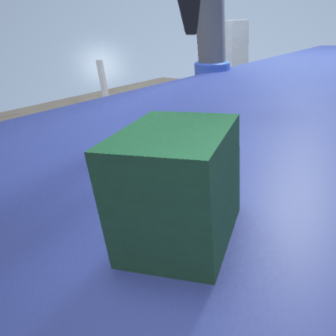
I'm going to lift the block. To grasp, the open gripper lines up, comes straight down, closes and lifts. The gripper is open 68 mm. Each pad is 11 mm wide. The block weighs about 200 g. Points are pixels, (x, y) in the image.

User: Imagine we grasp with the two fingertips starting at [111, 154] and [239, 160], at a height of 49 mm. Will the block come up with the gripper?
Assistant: Yes
